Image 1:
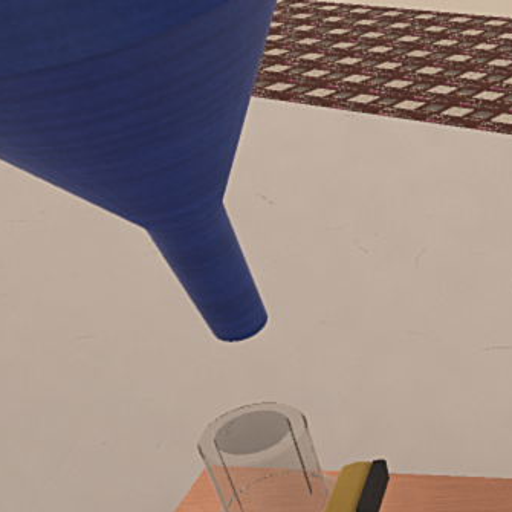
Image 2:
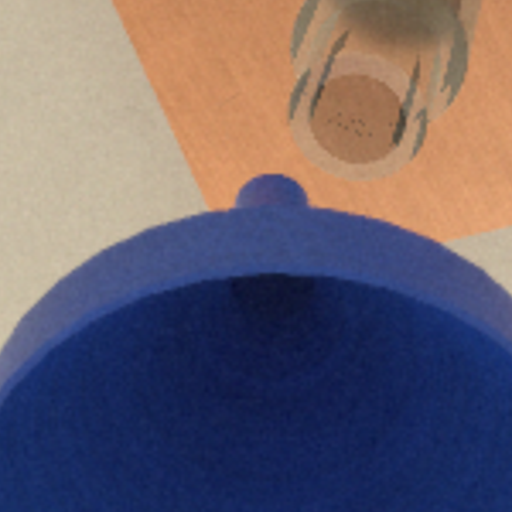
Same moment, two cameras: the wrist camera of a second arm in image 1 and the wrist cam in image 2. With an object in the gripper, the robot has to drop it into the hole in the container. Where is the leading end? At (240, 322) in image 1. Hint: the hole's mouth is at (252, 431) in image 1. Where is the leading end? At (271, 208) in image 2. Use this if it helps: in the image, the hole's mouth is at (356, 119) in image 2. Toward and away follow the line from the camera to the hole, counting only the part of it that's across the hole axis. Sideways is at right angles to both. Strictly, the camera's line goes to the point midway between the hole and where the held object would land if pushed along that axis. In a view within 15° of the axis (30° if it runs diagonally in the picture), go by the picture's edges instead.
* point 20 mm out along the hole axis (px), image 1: (216, 331)
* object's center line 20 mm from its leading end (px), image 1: (188, 223)
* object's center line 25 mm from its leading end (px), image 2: (273, 310)
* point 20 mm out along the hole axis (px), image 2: (331, 196)
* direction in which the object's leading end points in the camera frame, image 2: [0.00, -0.59, 0.81]
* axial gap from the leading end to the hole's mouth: 16.3 mm
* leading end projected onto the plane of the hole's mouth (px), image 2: (295, 146)
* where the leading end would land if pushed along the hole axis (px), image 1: (266, 401)
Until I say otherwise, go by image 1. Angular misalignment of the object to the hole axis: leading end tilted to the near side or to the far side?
far side
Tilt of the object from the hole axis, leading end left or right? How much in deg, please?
7° right
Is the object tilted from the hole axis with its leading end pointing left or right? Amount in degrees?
7° right
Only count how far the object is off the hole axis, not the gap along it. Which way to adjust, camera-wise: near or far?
Near.
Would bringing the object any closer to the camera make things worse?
No
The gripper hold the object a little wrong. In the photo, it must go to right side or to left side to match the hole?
Left side
